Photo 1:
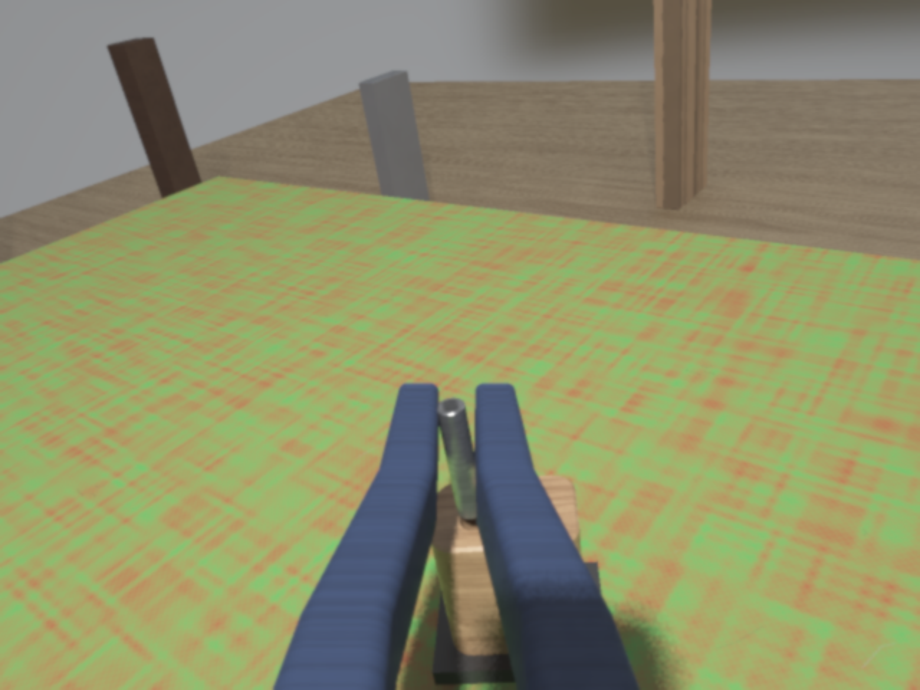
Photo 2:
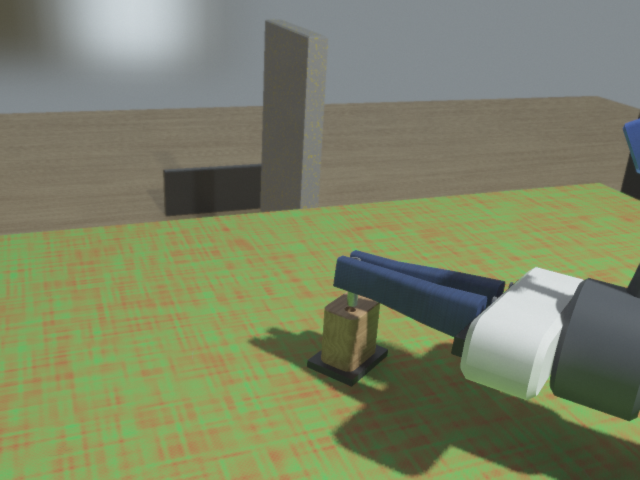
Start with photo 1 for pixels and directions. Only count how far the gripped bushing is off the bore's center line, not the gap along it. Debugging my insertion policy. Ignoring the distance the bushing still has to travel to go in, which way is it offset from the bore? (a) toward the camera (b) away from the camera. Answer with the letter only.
a
